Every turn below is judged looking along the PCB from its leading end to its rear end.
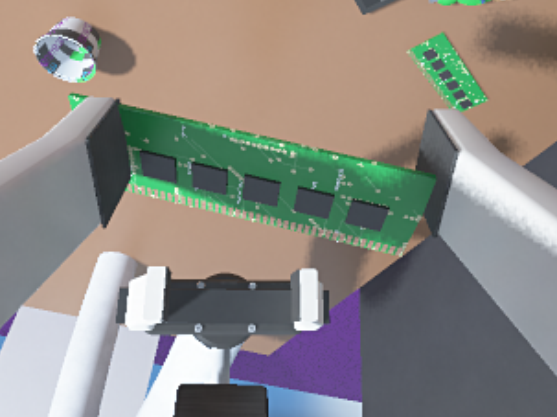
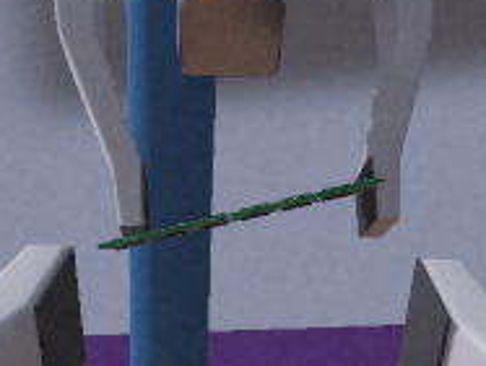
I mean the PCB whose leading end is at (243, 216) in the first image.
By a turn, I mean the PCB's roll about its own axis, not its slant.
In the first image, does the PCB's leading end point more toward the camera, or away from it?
away
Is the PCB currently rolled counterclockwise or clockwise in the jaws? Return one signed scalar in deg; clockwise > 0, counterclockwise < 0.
-11
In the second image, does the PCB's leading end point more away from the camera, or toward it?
toward
